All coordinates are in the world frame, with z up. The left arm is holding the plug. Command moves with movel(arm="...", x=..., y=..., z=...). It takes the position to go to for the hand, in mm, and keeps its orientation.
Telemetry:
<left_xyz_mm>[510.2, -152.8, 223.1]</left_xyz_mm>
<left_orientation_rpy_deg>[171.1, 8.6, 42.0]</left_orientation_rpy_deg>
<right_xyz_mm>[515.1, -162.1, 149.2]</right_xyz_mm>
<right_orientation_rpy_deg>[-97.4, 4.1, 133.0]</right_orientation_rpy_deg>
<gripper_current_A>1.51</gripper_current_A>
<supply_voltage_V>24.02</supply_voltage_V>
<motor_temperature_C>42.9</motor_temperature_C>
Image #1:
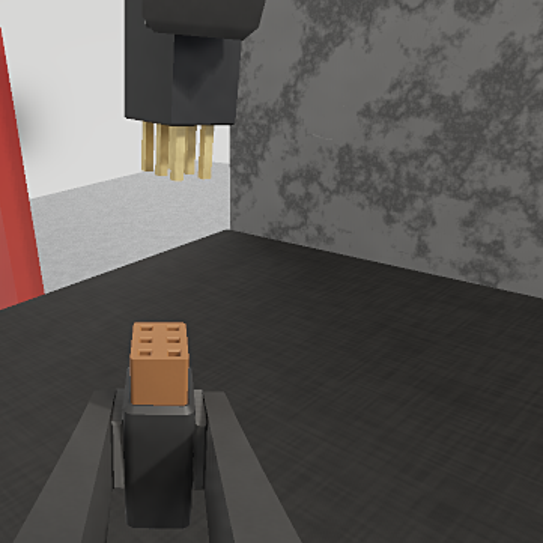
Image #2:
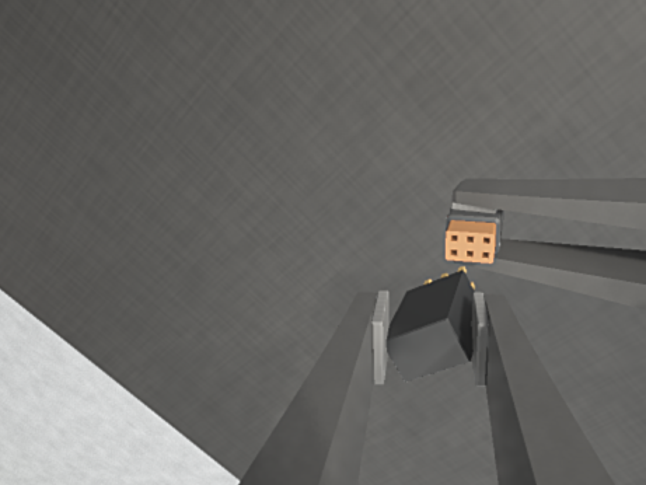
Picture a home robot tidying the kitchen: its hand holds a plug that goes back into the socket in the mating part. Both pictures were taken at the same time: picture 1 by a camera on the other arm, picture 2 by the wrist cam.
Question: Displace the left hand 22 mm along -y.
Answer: movel(arm="left", x=510.2, y=-174.8, z=223.1)
